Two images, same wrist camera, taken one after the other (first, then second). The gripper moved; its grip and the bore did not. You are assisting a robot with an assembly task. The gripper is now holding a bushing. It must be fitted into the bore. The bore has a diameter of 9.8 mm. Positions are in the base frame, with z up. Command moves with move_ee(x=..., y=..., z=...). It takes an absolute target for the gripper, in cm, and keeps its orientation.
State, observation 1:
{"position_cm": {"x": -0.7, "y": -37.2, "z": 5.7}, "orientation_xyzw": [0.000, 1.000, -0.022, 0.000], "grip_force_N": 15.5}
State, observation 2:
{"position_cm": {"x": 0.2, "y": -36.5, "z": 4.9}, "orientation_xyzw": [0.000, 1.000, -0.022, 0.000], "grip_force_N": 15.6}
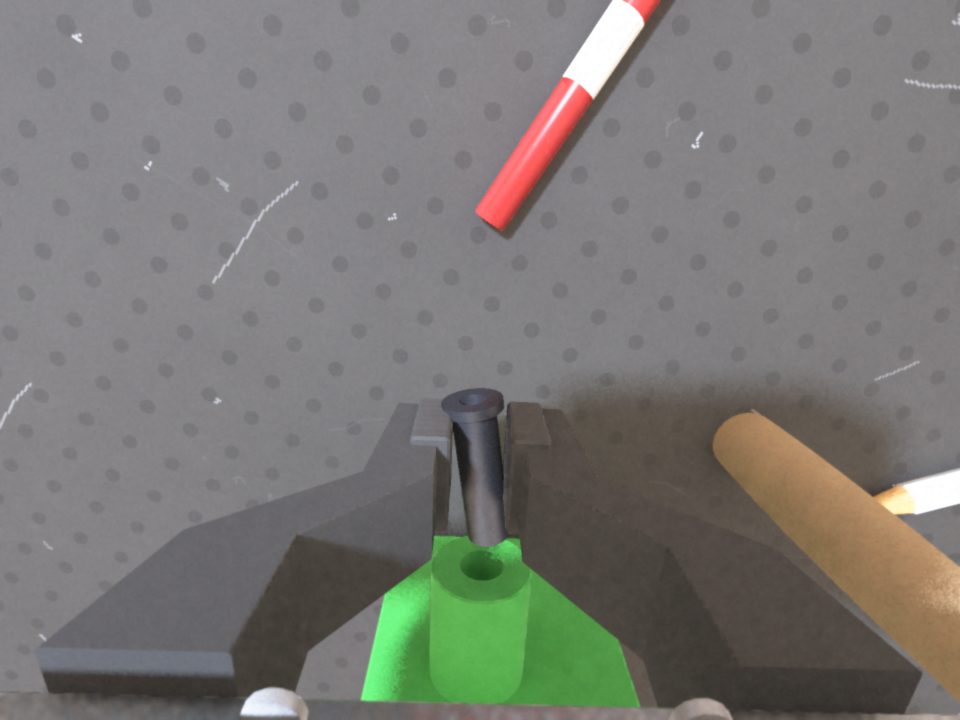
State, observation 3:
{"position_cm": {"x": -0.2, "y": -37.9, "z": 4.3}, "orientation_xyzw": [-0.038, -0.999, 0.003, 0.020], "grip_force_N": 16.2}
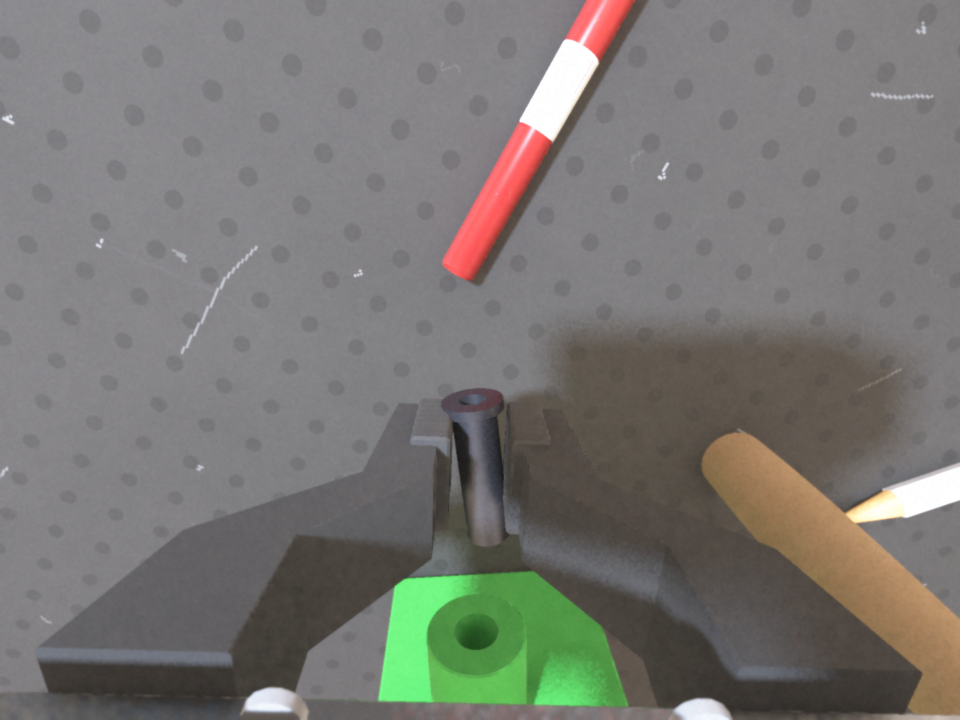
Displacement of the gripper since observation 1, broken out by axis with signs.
{"x": 0.5, "y": -0.7, "z": -1.4}
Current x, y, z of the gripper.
{"x": -0.2, "y": -37.9, "z": 4.3}
